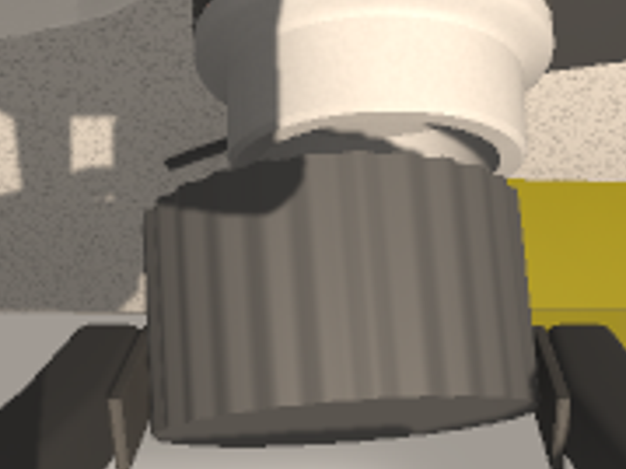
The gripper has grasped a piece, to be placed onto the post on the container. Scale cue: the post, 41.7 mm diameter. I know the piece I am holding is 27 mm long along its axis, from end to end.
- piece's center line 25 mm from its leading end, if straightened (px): (338, 408)
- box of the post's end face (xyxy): [234, 111, 521, 213]
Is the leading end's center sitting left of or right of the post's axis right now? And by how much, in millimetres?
left, 6.5 mm
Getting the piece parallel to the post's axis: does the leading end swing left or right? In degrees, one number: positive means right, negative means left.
2
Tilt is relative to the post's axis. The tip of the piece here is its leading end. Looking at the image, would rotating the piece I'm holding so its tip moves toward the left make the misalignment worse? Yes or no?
Yes
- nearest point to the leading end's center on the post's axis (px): (380, 233)
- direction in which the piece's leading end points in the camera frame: [-0.08, -0.98, 0.17]
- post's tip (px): (378, 169)
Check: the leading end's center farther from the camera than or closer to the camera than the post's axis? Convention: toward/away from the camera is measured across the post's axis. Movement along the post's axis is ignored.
closer
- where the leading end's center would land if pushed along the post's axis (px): (330, 152)
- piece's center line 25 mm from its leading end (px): (346, 408)
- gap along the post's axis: 9.4 mm
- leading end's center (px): (332, 220)
